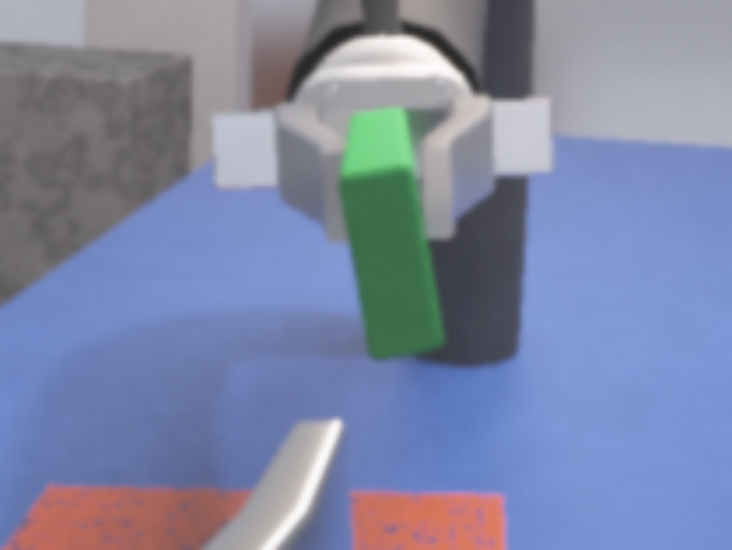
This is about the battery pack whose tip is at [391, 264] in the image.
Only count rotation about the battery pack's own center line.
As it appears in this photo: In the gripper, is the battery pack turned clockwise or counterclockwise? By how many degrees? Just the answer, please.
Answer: Counterclockwise, 7 degrees
